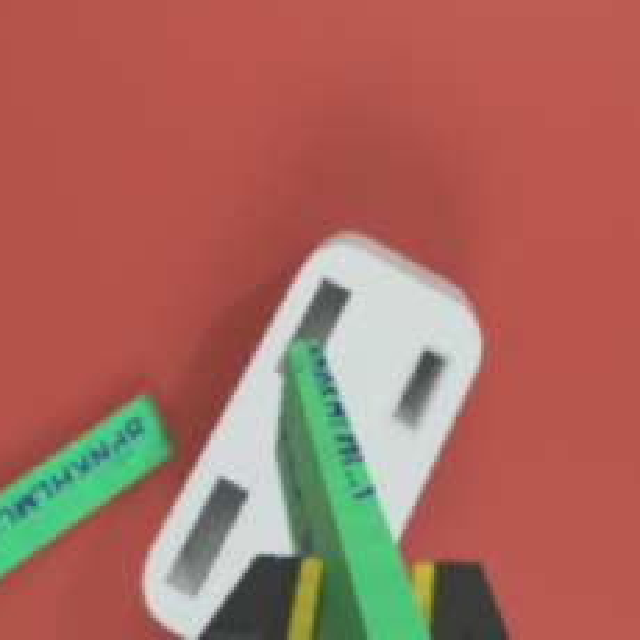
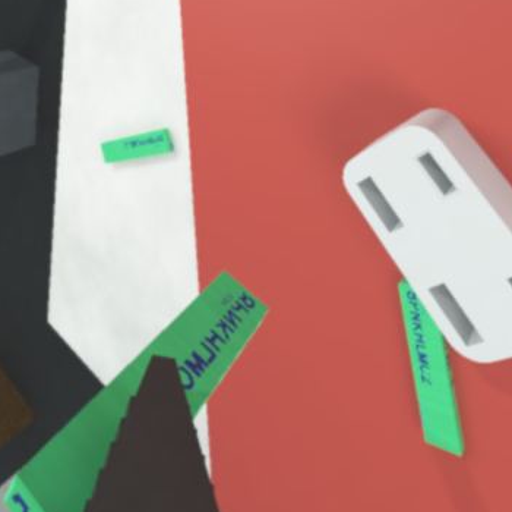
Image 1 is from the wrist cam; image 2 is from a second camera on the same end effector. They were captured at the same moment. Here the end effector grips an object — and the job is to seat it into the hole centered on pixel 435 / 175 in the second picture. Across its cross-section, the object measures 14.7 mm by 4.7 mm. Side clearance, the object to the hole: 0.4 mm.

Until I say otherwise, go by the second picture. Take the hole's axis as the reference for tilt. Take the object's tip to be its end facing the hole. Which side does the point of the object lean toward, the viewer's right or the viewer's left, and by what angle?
The viewer's left, 13°
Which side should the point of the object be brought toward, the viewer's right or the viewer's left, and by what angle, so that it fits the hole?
The viewer's right, 13°
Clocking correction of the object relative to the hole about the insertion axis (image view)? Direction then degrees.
CW 25 deg
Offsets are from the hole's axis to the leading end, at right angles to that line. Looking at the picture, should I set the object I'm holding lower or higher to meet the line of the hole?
higher
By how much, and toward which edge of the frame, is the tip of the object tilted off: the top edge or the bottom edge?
10° toward the bottom edge
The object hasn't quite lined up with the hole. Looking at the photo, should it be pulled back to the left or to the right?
It should be pulled back to the right.
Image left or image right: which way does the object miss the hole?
Image left
